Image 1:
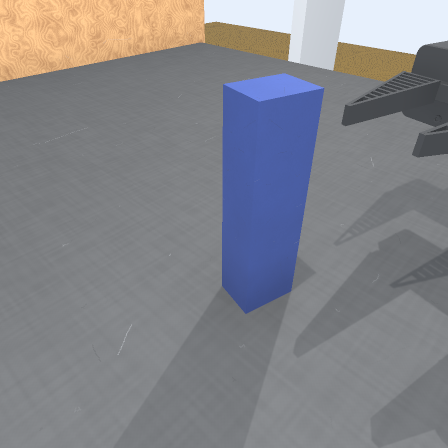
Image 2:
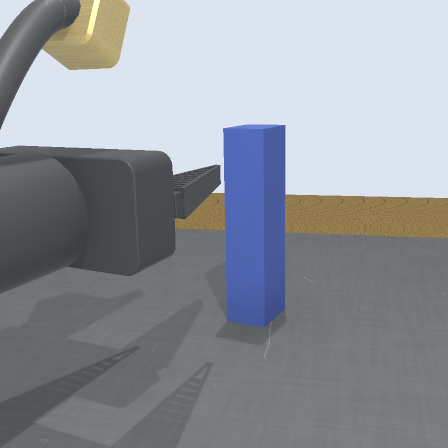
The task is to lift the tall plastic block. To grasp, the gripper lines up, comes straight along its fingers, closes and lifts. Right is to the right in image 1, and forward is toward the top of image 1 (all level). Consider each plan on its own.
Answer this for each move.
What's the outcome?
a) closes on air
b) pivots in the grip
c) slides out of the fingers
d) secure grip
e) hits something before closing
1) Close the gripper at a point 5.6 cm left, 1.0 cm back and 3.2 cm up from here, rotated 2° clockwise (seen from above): a
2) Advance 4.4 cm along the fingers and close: e
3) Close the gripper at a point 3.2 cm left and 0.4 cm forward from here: a
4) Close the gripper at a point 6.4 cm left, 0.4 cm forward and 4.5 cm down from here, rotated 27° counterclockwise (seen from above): e
